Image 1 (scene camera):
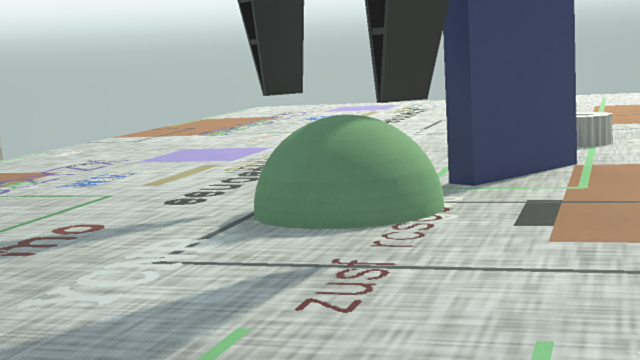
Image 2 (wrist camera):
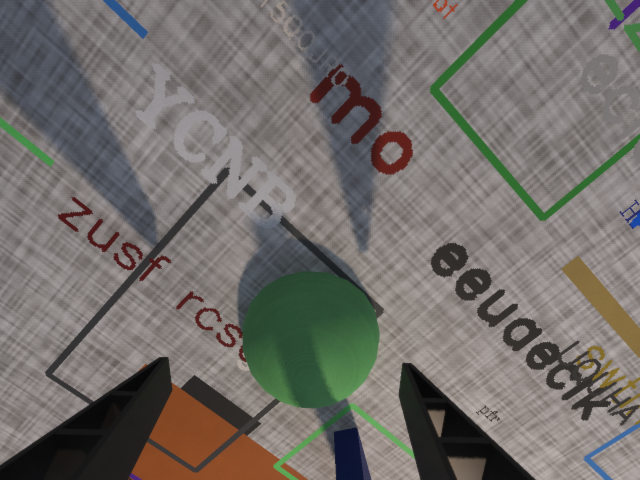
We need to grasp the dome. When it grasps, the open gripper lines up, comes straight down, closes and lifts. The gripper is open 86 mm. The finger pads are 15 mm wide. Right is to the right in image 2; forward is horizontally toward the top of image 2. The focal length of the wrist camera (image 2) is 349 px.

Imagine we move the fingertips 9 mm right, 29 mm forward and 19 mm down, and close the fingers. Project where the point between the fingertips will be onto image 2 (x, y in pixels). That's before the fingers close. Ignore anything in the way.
[309, 283]

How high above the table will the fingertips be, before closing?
21 mm

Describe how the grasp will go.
The fingers miss it, and close on air.

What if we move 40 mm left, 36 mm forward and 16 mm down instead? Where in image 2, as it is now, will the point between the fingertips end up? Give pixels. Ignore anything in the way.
[183, 272]

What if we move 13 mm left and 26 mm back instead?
[254, 430]

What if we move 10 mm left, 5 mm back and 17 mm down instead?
[265, 358]

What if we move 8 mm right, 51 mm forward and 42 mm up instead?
[297, 314]

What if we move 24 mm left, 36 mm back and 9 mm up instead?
[222, 470]

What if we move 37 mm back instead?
[288, 452]

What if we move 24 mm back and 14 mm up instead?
[284, 459]

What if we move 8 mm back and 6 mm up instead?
[285, 404]
